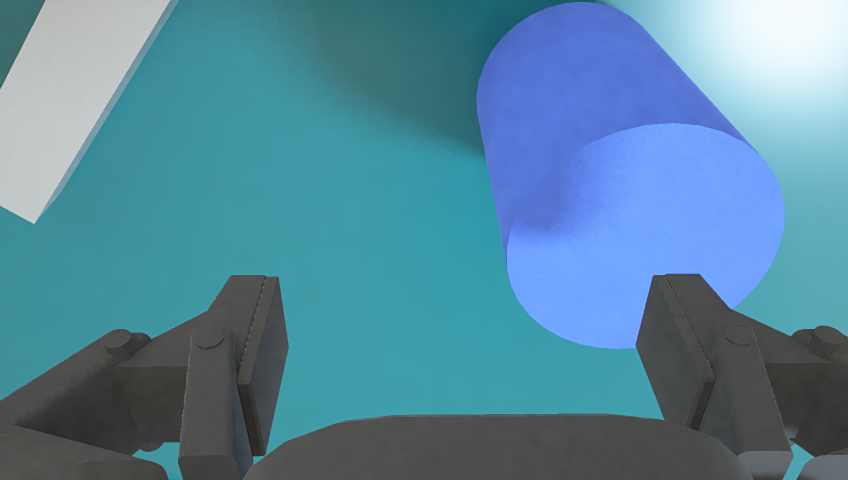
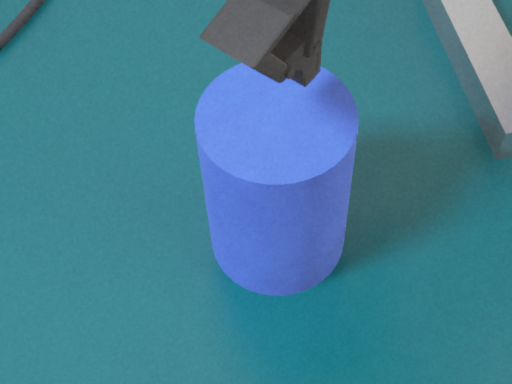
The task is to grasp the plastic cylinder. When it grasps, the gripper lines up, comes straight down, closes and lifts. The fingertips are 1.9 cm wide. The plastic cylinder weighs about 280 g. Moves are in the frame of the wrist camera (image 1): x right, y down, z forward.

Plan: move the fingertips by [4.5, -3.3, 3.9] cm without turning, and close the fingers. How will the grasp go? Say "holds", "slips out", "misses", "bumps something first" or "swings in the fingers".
holds

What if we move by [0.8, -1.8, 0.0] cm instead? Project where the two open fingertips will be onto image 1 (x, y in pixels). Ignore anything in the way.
[323, 223] and [681, 222]

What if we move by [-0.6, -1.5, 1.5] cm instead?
[269, 236] and [592, 235]

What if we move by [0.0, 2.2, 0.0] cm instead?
[284, 424] and [642, 421]

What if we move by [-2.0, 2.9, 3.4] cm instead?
[230, 412] and [518, 411]
